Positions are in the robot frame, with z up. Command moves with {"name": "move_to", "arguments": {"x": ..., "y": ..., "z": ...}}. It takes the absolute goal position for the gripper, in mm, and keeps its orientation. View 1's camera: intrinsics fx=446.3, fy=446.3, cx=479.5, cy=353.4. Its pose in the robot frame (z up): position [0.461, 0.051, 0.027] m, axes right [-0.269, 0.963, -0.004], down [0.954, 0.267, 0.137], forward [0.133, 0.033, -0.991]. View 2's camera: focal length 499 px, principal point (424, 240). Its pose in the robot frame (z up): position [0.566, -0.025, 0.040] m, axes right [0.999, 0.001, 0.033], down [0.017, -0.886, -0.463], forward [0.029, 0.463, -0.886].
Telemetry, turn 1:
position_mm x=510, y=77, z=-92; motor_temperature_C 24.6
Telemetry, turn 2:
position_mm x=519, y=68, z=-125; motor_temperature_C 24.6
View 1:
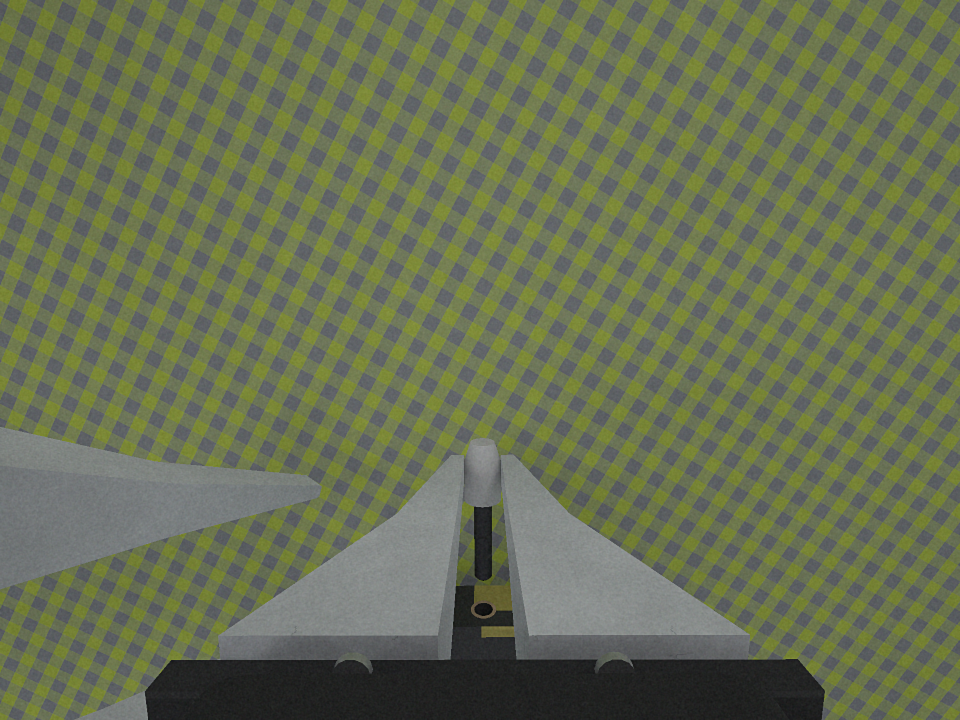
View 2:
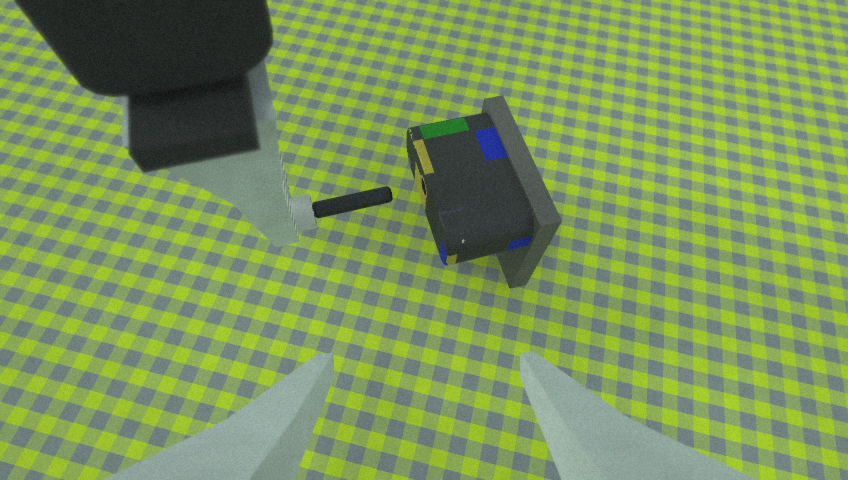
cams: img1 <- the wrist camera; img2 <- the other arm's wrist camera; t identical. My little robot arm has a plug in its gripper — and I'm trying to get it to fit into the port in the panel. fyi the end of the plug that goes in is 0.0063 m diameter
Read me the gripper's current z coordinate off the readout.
-125 mm
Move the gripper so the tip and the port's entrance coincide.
{"name": "move_to", "arguments": {"x": 531, "y": 72, "z": -125}}
